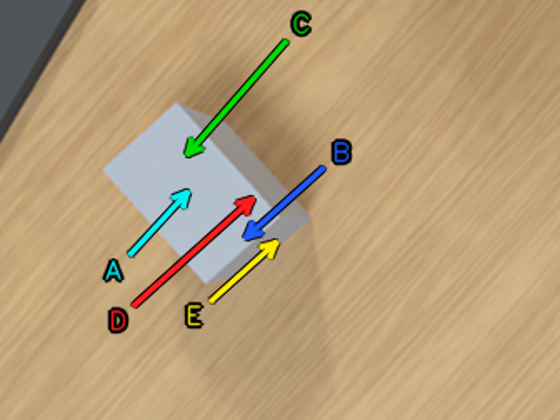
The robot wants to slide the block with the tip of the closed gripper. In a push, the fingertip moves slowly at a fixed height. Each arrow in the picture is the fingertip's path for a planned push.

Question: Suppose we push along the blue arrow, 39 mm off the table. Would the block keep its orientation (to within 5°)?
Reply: No.
